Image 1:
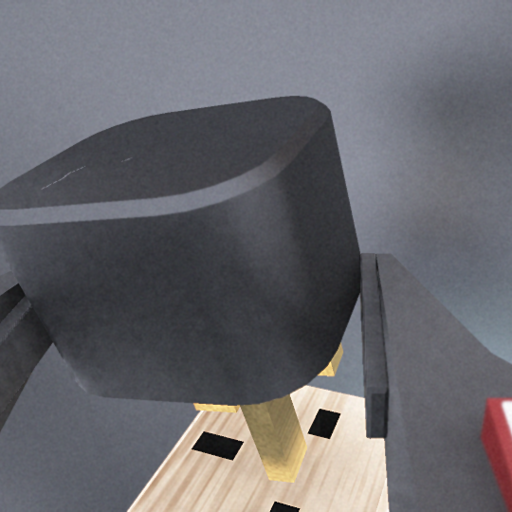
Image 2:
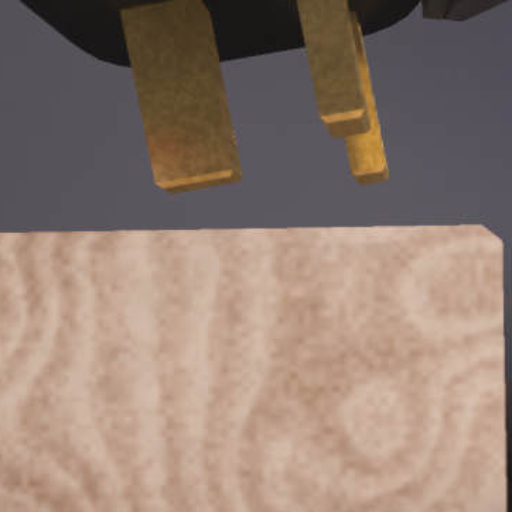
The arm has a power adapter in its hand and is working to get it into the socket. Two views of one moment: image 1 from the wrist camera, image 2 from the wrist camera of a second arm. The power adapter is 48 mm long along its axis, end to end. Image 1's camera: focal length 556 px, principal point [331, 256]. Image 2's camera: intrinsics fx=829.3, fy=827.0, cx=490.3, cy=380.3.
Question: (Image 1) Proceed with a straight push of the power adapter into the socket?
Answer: Not yet. Tilt the power adapter's rear end 10° right, pivoting on its tip. Twist it 3° clockwise, as seen from its rear end. Shift the power adapter 1.9 mm left and 0.6 mm towards the camera. Then guide it straight in.
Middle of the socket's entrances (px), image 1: [254, 455]
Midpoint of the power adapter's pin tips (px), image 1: [260, 407]
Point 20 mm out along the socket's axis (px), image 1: [243, 370]
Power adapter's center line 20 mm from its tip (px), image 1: [225, 315]
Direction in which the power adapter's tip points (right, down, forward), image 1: [0.20, 0.85, 0.49]
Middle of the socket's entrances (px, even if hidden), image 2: [255, 272]
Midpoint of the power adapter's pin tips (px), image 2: [271, 172]
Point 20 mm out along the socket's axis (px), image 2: [254, 80]
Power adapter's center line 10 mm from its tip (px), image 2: [253, 78]
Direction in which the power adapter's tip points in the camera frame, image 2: [0.19, 0.98, 0.04]
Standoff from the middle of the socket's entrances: 10.8 mm
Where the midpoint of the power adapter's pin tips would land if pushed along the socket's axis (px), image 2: [272, 274]
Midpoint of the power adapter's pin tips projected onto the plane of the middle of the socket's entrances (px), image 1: [265, 450]
